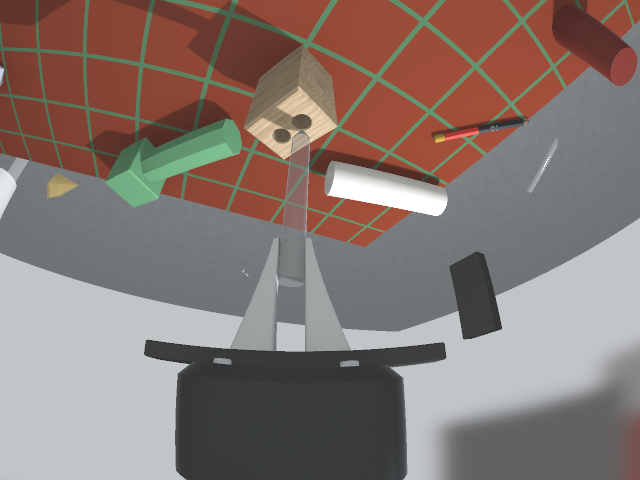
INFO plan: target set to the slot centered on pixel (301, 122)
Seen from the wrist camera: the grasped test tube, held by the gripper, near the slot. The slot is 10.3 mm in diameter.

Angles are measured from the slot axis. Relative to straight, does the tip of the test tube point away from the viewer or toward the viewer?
away

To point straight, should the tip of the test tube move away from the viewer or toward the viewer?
toward

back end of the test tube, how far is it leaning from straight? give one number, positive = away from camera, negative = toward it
-2°

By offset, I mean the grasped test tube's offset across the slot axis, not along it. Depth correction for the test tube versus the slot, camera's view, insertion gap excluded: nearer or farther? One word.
nearer

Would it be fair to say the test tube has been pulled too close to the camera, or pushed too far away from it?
pushed

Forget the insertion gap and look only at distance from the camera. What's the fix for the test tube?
Move it toward the camera.
